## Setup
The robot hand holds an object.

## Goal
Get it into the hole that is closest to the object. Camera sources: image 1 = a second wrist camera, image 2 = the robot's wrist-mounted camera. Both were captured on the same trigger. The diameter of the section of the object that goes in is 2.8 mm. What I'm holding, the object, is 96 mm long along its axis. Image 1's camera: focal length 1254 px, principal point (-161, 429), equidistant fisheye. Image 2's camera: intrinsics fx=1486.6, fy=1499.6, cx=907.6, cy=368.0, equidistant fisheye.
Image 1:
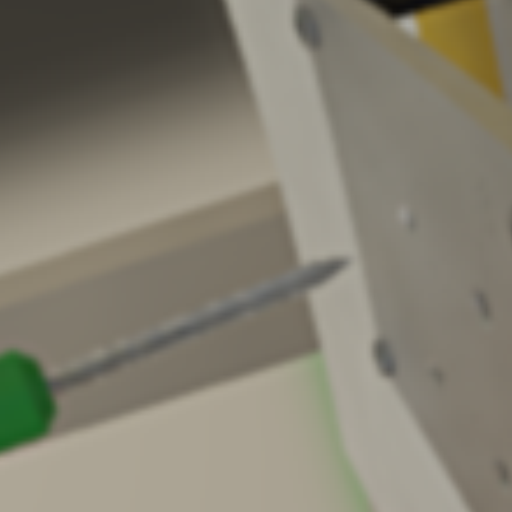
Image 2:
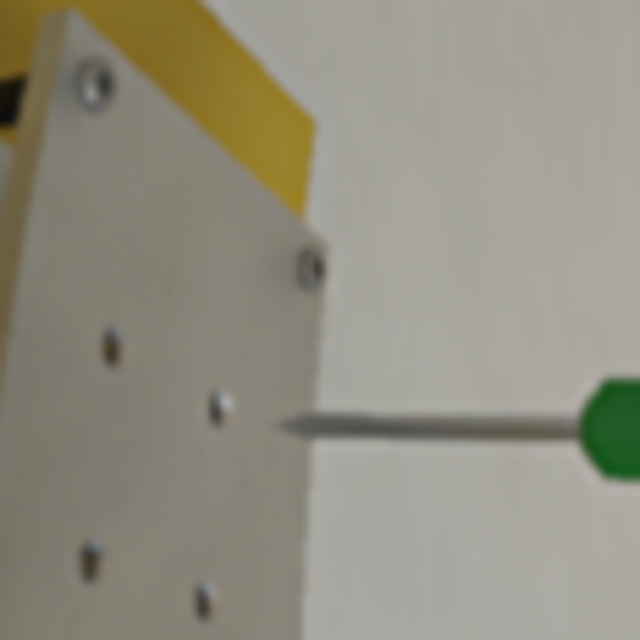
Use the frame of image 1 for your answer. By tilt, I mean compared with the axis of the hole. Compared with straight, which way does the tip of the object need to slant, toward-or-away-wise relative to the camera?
Toward the camera

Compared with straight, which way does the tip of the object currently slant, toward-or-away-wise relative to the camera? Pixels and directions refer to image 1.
Away from the camera

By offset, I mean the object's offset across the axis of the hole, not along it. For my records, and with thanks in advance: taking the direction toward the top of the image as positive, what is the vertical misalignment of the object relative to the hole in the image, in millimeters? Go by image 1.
-2.0 mm

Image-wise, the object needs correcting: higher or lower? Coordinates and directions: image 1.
Higher

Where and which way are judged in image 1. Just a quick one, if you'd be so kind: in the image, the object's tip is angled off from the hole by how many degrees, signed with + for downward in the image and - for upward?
-4°

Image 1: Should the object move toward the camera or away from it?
away

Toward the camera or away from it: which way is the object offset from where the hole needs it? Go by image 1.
Toward

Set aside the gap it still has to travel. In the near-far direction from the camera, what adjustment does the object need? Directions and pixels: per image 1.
Move it farther from the camera.
